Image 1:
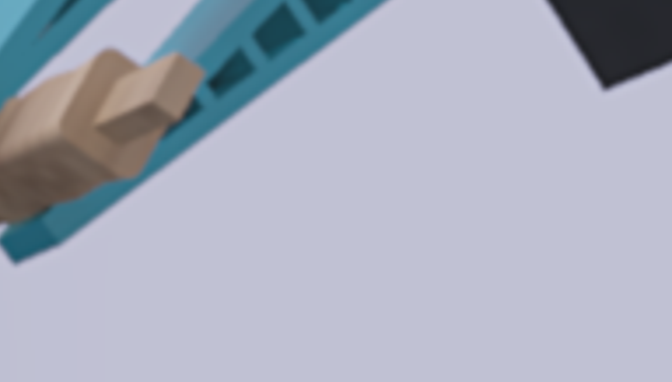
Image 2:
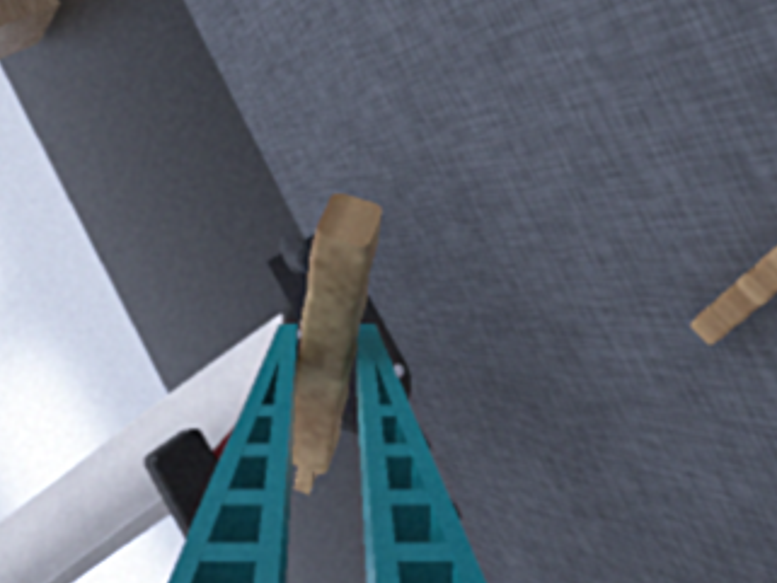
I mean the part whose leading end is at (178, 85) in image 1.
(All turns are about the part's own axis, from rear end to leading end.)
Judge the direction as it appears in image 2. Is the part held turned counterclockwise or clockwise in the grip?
Clockwise
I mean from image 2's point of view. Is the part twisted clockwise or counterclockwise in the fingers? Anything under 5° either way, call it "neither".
Clockwise
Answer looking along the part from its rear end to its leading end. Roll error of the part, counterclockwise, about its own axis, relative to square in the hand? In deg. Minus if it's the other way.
-18
